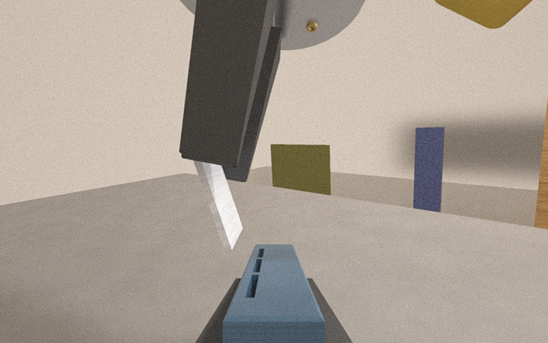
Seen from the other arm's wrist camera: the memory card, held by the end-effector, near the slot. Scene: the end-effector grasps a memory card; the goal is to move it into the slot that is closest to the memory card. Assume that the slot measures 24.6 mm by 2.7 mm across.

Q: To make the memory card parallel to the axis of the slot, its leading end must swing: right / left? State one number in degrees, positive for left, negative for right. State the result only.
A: +19.3
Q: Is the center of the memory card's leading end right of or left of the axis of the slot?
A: left
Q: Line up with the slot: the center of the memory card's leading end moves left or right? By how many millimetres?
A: 5.9 mm right
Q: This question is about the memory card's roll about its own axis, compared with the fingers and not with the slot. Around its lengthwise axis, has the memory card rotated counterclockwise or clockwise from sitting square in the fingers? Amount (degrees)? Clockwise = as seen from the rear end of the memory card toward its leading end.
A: 6.3° clockwise
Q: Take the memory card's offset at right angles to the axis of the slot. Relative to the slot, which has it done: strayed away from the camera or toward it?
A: away
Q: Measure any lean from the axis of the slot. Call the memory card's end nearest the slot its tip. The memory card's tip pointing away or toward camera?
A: away
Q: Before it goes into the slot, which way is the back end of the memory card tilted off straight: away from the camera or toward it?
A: The back end is tilted 7.1° toward the camera.
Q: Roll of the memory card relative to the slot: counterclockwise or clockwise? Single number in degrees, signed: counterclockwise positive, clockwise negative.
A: -2.8
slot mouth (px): (252, 284)
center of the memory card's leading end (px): (235, 239)
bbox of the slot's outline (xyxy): [244, 274, 259, 297]
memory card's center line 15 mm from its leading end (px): (220, 196)
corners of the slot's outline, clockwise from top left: (251, 274), (259, 274), (254, 297), (244, 297)
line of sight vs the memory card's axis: 76.8°
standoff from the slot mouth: 13.9 mm
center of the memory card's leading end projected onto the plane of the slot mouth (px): (234, 282)
